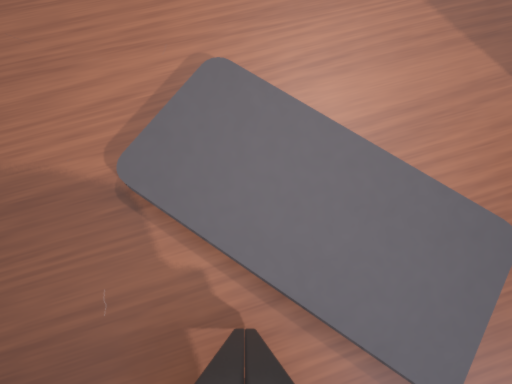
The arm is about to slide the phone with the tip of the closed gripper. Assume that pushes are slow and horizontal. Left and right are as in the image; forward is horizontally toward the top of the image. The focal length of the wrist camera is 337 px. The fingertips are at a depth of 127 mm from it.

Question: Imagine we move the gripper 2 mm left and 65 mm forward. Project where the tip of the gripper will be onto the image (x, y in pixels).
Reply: (241, 172)

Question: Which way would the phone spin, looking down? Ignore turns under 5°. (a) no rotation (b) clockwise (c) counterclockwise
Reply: b

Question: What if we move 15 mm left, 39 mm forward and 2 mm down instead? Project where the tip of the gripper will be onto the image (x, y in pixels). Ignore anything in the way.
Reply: (210, 231)

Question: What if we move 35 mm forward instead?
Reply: (245, 241)
